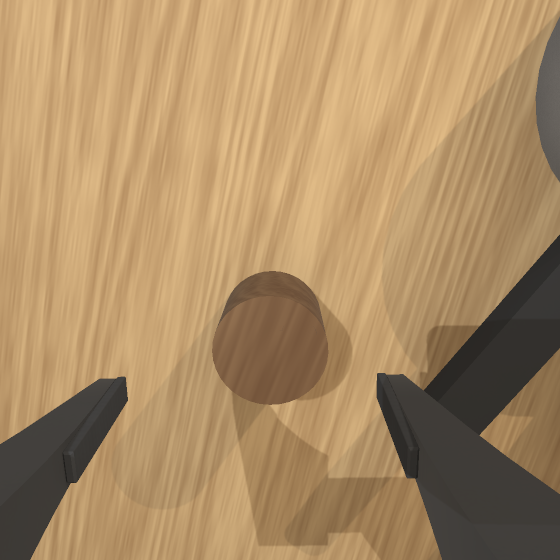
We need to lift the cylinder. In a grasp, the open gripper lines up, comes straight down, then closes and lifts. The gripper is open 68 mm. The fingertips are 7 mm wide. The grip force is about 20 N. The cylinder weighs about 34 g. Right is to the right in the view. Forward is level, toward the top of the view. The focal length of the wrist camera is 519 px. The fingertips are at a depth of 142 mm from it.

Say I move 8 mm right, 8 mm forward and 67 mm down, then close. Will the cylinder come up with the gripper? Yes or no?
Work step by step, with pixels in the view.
Open fingertips: [194, 293] and [367, 291]
Their height above the table: 21 mm
Way in: clear.
The fingers overlap it by 18 mm from their tips.
They meet a corner or a slope.
That's too steep for friction to hold.
Answer: No
